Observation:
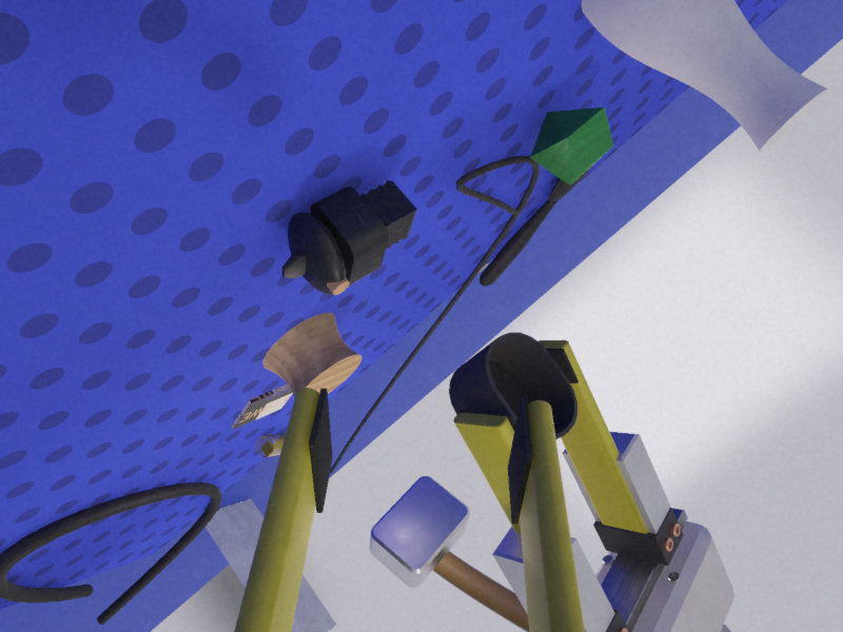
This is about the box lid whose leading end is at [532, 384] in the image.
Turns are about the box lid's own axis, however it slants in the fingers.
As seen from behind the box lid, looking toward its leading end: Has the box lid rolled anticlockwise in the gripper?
Yes
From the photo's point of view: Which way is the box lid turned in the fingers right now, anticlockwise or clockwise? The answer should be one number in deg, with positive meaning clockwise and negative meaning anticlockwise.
13
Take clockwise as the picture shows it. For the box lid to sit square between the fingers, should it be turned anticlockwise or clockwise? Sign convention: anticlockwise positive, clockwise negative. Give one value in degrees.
13
